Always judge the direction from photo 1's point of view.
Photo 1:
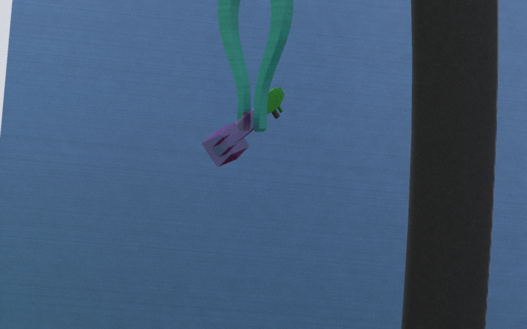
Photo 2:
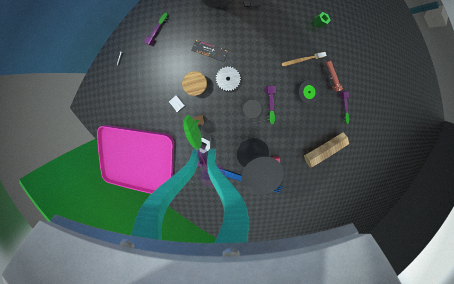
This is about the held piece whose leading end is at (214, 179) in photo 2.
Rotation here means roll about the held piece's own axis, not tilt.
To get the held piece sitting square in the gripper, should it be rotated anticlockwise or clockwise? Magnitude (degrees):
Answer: Clockwise, 19 deg

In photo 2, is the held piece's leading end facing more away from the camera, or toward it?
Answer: Away
